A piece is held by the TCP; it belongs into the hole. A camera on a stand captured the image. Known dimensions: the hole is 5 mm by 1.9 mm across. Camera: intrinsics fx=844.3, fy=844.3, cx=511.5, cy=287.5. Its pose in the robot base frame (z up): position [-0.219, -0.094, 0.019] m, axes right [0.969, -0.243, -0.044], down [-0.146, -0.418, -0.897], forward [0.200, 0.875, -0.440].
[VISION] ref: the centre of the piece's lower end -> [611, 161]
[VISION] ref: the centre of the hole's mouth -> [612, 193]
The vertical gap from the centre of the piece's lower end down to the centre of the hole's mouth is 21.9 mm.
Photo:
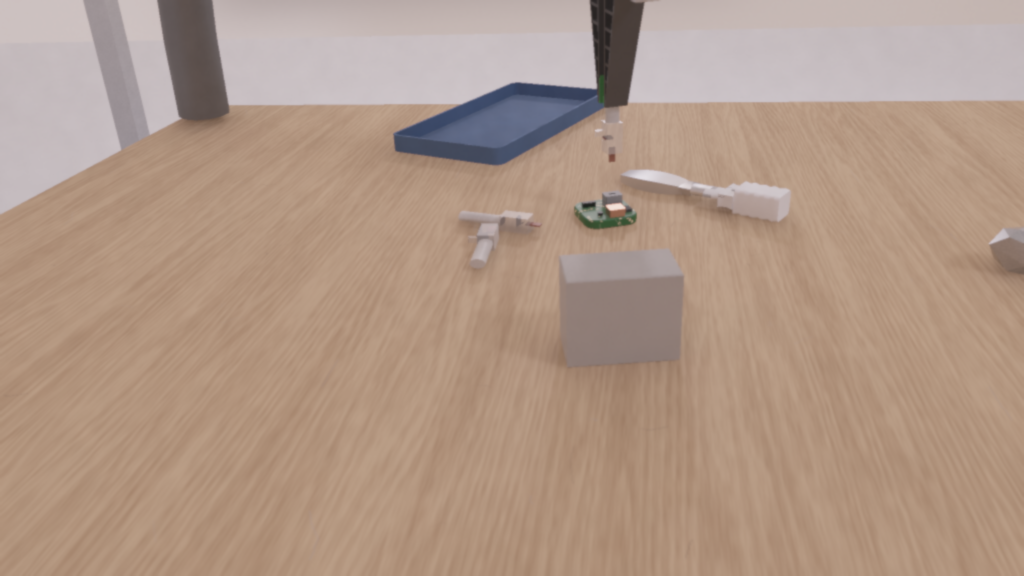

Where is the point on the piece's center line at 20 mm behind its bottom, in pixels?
[612, 132]

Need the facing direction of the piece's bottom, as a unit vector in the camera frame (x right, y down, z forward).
[0.04, 0.90, 0.44]

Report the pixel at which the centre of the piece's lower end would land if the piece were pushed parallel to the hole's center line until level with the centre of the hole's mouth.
[611, 193]

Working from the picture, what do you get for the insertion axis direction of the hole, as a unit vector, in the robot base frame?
[0.00, 0.00, -1.00]

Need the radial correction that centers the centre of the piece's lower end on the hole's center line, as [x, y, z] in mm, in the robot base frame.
[0.0, -1.3, 0.0]

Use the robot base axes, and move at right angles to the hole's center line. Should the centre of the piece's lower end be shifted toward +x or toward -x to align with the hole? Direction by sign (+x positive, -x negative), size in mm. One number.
0.0

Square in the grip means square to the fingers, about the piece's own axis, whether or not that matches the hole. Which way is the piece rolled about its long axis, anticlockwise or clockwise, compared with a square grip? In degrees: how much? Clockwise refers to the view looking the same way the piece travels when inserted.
Can't tell exactly from this view: somewhere between 31° clockwise and 40° anticlockwise. A closer look or another angle would help.

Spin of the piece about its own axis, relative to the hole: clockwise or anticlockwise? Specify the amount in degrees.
Can't tell exactly from this view: probably between 12° clockwise and 58° anticlockwise. A closer look or another angle would help.
